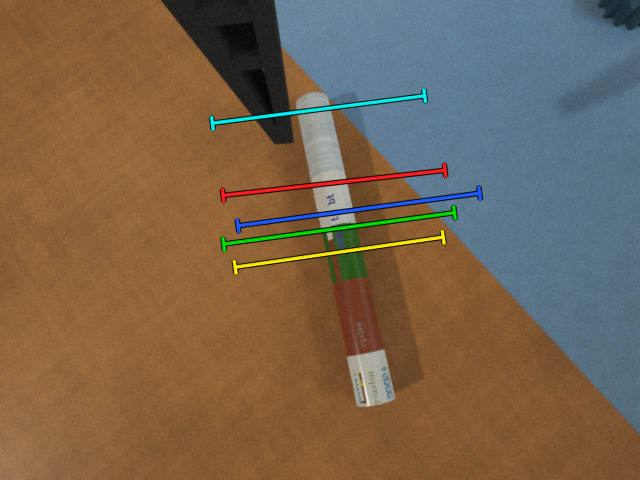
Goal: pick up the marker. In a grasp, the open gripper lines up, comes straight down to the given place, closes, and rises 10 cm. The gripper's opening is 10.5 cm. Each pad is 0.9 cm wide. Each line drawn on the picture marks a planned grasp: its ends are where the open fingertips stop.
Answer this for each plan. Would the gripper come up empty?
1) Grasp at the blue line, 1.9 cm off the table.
Yes
